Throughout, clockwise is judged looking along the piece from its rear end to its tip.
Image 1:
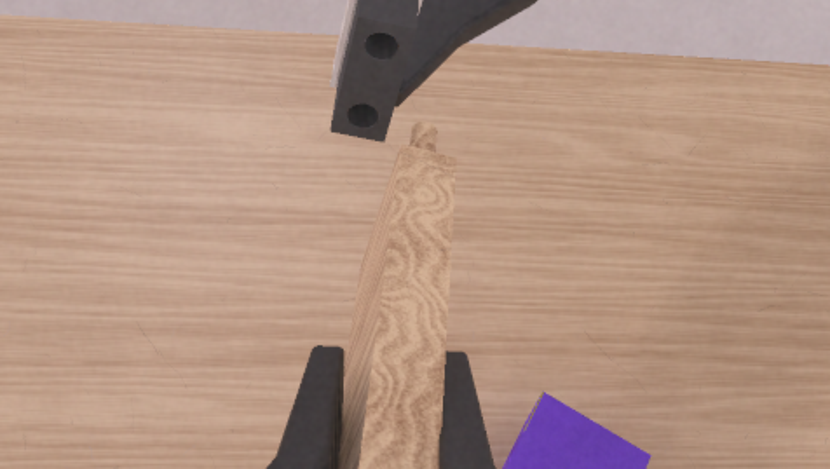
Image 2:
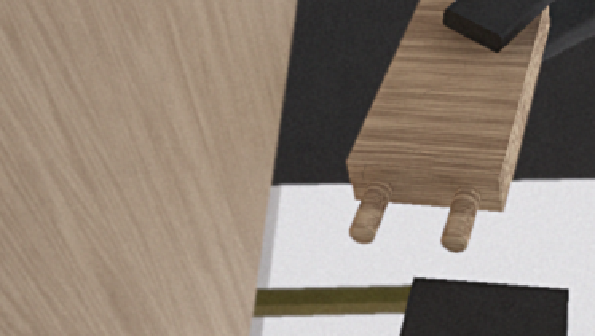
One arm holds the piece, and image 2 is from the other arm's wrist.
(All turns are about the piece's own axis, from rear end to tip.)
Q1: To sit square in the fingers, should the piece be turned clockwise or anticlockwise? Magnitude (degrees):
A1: 13° anticlockwise
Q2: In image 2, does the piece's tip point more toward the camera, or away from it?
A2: Toward
